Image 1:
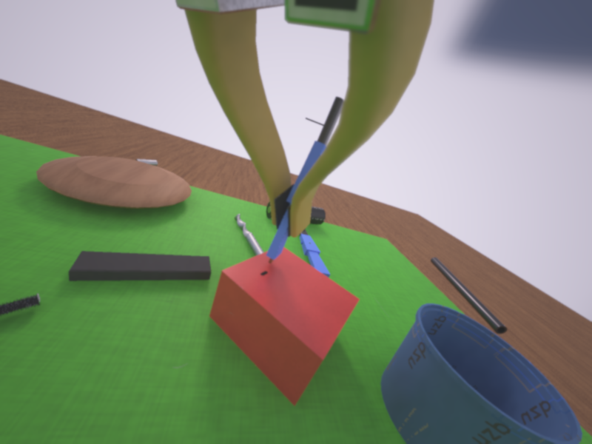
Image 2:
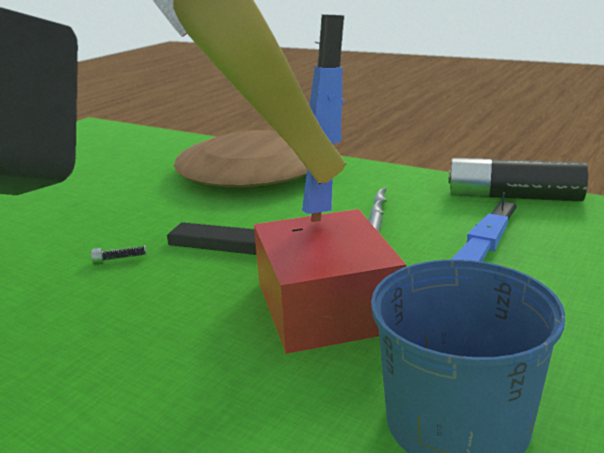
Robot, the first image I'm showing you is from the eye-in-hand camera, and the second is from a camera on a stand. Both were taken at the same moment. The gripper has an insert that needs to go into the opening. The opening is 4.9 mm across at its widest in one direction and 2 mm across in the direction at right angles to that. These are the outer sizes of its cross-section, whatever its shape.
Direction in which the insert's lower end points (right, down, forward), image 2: [-0.07, 0.92, 0.38]
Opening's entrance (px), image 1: (264,273)
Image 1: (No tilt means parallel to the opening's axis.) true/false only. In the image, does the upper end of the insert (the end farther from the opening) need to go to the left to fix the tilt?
true
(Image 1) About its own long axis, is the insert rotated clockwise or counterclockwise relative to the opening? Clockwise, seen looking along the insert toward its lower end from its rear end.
Counterclockwise
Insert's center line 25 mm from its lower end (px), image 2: (320,163)
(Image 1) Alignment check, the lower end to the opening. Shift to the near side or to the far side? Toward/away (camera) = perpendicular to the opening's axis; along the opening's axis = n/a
Near side
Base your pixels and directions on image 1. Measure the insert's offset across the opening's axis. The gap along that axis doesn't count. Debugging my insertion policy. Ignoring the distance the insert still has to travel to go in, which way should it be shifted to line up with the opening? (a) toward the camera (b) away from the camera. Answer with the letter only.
a
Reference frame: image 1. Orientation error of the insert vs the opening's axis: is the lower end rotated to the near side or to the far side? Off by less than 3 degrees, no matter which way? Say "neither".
Near side
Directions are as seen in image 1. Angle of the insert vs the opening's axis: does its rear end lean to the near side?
No
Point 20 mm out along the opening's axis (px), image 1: (276,238)
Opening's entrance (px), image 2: (297,230)
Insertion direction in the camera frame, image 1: [-0.33, 0.87, 0.37]
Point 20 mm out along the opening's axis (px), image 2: (294,184)
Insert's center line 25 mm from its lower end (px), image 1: (289,219)
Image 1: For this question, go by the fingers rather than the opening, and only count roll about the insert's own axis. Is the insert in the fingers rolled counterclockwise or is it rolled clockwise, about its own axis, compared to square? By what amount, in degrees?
Counterclockwise, 15 degrees
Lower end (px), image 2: (315,220)
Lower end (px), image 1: (270,261)
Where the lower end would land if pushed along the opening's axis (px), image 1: (270,263)
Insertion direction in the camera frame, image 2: [0.05, 0.91, 0.42]
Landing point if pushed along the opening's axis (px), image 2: (316,223)
